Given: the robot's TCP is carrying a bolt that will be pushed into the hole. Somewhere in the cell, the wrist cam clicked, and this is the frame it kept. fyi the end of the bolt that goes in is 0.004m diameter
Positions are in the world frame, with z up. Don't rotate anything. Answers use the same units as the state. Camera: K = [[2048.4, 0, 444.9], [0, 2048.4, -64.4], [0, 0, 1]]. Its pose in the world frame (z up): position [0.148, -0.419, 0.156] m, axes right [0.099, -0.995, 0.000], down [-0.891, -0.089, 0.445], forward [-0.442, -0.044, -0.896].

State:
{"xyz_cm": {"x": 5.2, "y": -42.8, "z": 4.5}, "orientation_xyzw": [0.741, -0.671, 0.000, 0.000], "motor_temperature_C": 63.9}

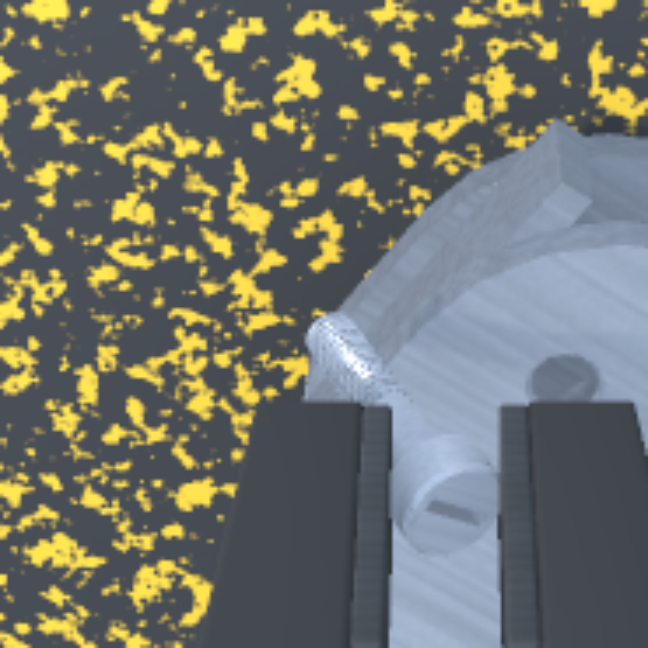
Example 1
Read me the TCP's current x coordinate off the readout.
5.2 cm

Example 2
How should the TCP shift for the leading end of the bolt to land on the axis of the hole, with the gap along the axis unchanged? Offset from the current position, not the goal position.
{"x": -0.7, "y": -1.9, "z": 0.0}
